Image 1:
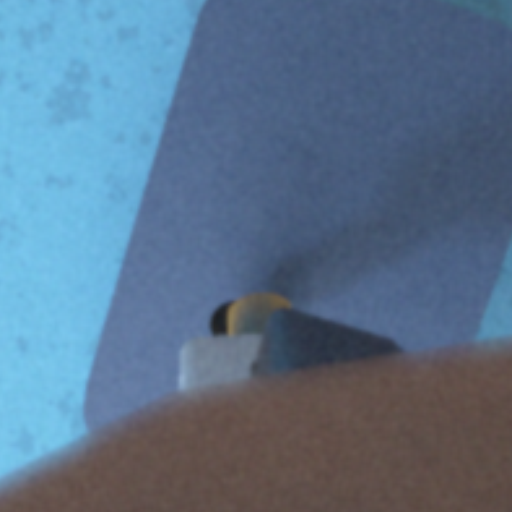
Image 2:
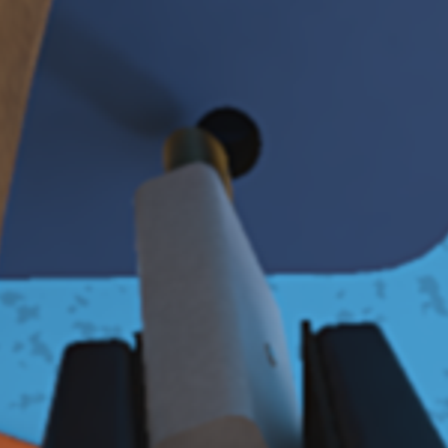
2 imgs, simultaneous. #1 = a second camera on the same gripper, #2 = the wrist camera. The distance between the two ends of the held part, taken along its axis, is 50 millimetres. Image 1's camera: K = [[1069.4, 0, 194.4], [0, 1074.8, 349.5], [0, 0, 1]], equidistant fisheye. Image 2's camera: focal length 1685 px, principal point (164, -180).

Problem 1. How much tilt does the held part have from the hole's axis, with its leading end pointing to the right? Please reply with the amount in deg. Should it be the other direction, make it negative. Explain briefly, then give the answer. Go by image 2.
Leading end at (194, 160)
30 mm back along its center line: (220, 350)
If it were straight, that would be at (194, 399)
The difference has a component of 27.2 px to the right
At about 12.76 px/mm, that's 27.2 / 12.76 = 2.1 mm
Its back end leans asin(2.1 / 30) = 4° that way, so its leading end points to the left
Answer: -4
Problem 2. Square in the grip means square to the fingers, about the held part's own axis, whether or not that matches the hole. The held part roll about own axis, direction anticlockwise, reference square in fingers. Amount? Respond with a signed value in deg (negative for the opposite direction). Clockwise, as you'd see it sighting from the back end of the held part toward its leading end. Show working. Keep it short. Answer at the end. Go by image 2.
Across its leading end, its midline runs from (166, 171) to (222, 149)
Square in the fingers, that would run from (164, 162) to (224, 158)
So it's rolled about 20° anticlockwise
Answer: 20
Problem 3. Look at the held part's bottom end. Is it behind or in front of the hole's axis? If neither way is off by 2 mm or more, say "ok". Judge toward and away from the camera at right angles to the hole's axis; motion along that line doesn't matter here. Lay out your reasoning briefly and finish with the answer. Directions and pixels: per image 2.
Image 2: leading end at (194, 160), hole at (226, 143)
Image 1: leading end at (261, 315), hole at (245, 329)
Let g be the gap along the axis, d the offset away from image 2's camera, and s the offset to the right in image 2
s ≈ -3.1 mm
In image 2 it looks 1.5 mm out along the axis: 0.61 g + 0.79 d + 0.01 s = 1.5
In image 1 it looks 1.1 mm across the axis (right is positive): -1.0 d + 0.03 s = 1.1
Solving: g = 4.1 mm, d = -1.2 mm
Answer: ok
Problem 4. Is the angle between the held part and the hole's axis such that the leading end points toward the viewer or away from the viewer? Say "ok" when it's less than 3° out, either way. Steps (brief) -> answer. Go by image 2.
If it were straight, the held part would be seen about 38° from end-on
It's seen about 29° from end-on
Its back end leans 38 - 29 = 9° toward the viewer, so its leading end points away from the viewer
Answer: away
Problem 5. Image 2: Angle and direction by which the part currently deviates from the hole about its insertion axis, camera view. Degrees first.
20° counterclockwise
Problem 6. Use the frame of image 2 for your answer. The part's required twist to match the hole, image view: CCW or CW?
CW
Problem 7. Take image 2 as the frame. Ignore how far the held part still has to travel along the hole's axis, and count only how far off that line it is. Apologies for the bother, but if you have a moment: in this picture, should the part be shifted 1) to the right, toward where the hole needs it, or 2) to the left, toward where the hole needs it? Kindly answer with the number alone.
1
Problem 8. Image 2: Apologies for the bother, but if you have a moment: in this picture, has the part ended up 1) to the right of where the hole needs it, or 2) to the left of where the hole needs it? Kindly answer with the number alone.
2
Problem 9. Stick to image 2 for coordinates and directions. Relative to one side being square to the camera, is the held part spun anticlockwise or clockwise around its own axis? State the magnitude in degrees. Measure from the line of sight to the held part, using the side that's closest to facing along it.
15° anticlockwise
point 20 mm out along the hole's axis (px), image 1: (229, 370)
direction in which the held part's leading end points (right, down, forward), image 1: [0.00, -0.34, 0.94]
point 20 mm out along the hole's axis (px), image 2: (230, 287)
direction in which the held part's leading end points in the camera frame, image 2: [-0.05, -0.30, 0.95]
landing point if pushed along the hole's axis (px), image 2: (194, 134)
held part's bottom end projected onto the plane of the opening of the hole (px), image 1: (263, 308)
